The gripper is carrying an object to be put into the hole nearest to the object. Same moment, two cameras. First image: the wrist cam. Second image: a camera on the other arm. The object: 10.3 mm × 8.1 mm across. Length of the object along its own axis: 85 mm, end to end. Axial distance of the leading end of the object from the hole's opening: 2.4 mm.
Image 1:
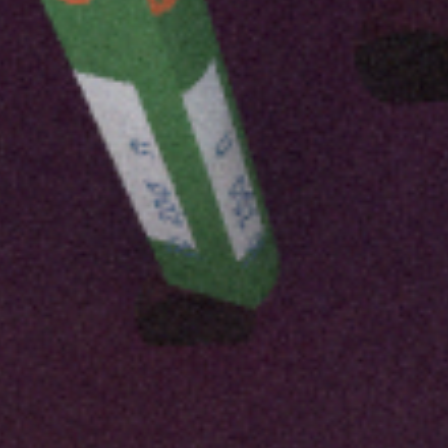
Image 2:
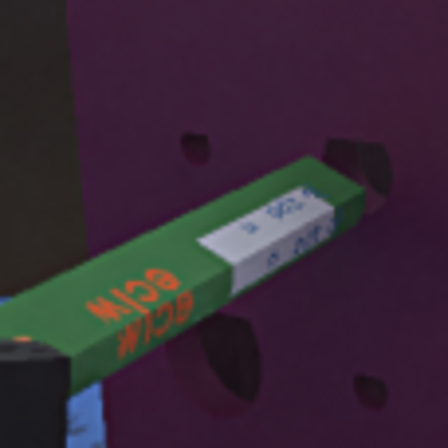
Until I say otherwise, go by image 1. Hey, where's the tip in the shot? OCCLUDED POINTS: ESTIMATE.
(223, 271)
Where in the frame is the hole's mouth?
(196, 311)
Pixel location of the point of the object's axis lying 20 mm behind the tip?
(180, 149)
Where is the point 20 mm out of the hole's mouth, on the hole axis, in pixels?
(217, 188)
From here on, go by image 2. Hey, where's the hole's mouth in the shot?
(357, 167)
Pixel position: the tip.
(330, 191)
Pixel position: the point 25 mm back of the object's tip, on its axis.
(228, 247)
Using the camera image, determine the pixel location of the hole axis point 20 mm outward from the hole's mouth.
(242, 206)
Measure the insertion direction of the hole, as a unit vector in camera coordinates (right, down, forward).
[0.58, -0.16, 0.80]
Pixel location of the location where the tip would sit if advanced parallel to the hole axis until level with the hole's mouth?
(343, 187)
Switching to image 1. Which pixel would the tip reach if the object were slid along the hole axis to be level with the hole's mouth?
(221, 284)
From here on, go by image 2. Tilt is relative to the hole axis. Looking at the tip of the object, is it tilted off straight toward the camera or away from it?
Away
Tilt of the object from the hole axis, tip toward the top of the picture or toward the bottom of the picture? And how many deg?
Up, 5°
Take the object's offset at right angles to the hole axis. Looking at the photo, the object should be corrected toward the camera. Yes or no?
Yes
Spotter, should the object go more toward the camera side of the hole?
Yes
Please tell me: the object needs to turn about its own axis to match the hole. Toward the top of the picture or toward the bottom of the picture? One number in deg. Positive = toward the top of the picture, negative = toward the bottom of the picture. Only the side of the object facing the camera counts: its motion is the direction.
28
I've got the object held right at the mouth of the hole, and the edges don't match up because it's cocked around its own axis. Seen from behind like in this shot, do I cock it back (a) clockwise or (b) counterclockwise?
b
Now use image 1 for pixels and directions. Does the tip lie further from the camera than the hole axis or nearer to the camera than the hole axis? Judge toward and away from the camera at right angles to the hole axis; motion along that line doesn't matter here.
Further
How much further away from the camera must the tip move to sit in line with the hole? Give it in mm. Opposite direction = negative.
-3
